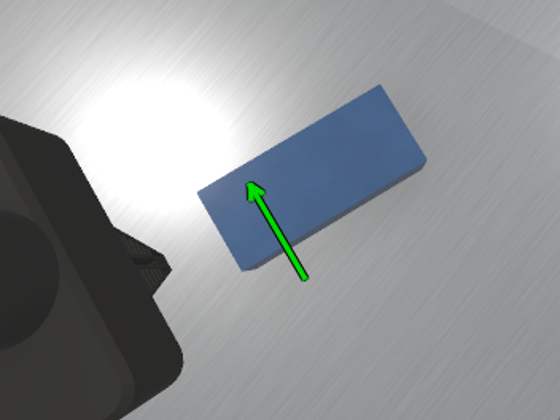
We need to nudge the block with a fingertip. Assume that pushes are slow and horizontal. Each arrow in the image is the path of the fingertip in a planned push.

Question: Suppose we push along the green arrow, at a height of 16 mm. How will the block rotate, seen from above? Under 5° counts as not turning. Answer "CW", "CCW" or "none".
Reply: CW
